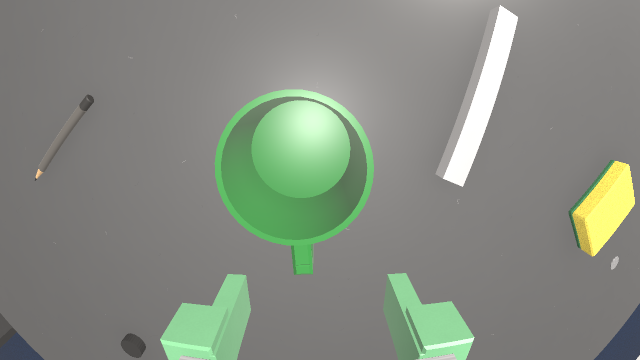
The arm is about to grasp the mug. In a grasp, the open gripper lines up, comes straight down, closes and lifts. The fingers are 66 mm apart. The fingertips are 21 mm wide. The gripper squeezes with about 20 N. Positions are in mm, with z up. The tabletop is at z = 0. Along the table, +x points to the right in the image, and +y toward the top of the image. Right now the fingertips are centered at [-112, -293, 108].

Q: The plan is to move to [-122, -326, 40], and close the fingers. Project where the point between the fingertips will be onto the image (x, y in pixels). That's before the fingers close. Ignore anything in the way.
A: [303, 276]

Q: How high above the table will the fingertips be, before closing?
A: 40 mm

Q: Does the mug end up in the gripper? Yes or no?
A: No

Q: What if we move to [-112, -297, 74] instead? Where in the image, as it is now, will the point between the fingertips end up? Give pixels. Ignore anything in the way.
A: [316, 265]

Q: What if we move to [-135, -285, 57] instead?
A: [279, 235]

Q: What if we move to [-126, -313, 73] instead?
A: [293, 286]

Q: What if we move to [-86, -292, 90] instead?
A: [366, 272]

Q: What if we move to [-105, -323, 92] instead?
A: [329, 319]

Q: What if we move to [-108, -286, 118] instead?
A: [325, 294]

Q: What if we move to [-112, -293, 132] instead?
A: [317, 328]

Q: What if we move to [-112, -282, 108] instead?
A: [316, 275]
